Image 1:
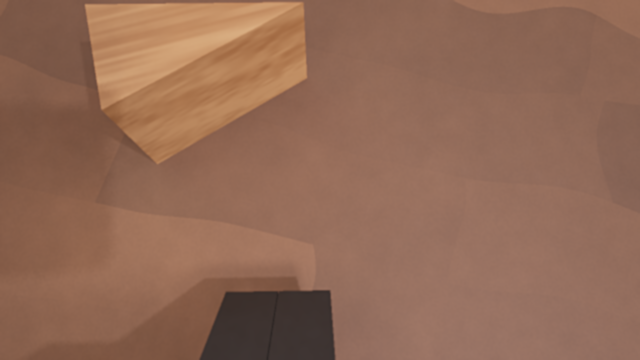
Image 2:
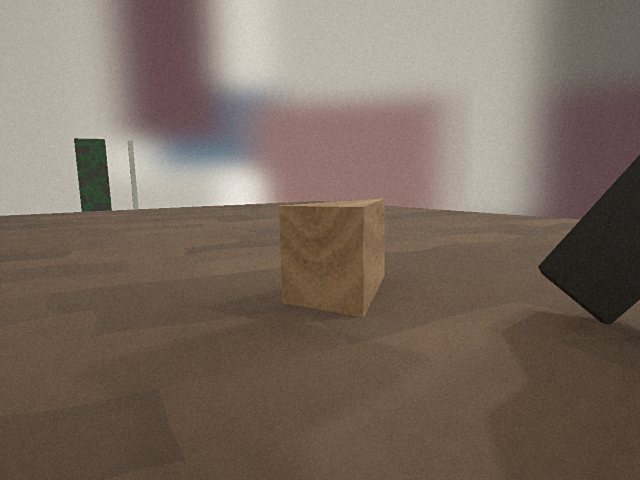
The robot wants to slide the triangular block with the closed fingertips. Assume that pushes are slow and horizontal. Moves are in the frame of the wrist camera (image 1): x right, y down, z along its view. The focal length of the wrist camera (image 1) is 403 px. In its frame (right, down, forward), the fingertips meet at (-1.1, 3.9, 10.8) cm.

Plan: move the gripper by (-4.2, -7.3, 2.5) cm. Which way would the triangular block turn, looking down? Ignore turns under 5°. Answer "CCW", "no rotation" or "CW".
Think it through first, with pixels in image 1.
The push goes from (280, 325) to (160, 77).
In image 1, it goes mostly up.
The center of mass is at (186, 76). Projected to the push's height, it's at (193, 89).
The push's line passes left of the center of mass.
Pushing up, left of the center of mass, turns it clockwise.
Answer: CW

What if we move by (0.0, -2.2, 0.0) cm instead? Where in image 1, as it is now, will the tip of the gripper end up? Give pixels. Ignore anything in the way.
(279, 241)
